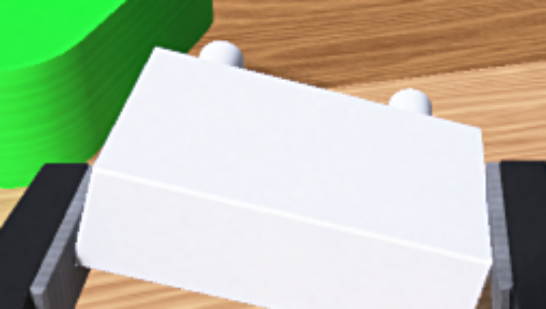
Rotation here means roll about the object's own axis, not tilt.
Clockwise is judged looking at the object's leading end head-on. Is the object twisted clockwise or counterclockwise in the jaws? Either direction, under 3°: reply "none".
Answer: counterclockwise
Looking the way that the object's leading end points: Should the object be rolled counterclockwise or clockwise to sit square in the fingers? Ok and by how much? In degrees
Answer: counterclockwise, 17°
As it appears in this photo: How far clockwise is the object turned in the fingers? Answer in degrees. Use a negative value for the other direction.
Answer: 17
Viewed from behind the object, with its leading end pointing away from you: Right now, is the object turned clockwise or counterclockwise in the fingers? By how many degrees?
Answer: clockwise, 17°
